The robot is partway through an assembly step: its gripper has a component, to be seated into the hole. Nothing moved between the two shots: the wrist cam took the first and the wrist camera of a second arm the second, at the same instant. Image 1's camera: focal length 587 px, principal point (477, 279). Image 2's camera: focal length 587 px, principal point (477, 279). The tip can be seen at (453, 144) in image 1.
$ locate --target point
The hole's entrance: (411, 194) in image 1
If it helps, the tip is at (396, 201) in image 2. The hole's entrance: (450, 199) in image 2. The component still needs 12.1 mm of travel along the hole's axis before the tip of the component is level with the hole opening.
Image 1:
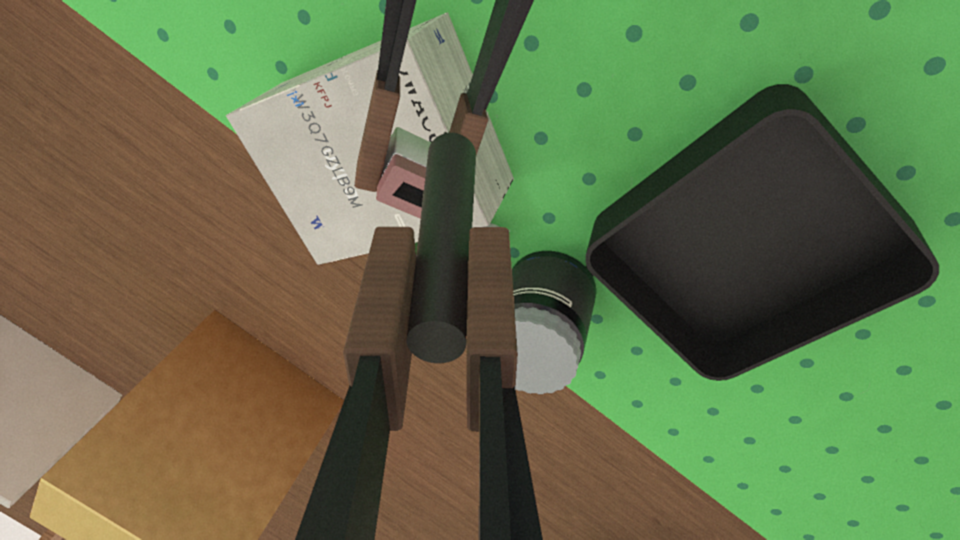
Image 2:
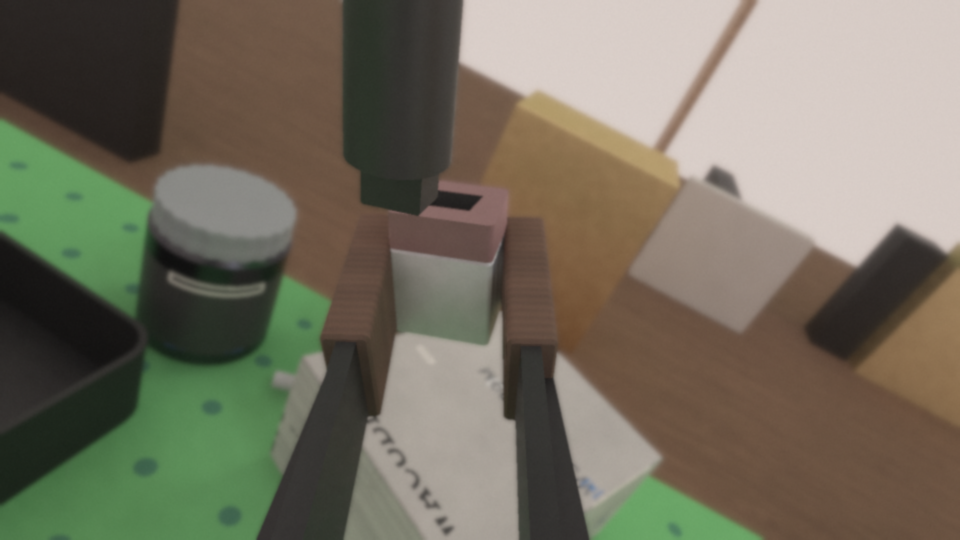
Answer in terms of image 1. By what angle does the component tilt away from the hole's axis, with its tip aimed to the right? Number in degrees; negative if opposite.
5

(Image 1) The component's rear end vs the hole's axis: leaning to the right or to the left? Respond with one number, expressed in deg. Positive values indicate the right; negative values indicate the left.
-5

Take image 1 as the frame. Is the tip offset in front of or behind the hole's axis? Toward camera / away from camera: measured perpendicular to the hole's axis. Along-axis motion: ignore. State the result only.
In front

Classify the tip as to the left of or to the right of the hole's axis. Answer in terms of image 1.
Right

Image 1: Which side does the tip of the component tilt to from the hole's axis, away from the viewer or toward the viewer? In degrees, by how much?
Away, 3°

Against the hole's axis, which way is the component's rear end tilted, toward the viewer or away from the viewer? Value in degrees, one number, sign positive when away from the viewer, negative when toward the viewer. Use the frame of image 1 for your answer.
-3
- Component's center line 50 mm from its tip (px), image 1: (443, 264)
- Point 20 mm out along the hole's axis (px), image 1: (410, 236)
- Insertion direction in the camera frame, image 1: [-0.07, -0.65, 0.75]
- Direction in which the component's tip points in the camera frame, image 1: [0.00, -0.61, 0.79]
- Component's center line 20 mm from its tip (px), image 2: (403, 11)
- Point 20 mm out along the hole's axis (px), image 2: (449, 70)
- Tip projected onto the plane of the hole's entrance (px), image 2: (401, 288)
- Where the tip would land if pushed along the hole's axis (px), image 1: (451, 122)

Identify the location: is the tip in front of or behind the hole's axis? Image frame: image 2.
In front

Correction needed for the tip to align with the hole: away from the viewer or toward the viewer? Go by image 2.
Away
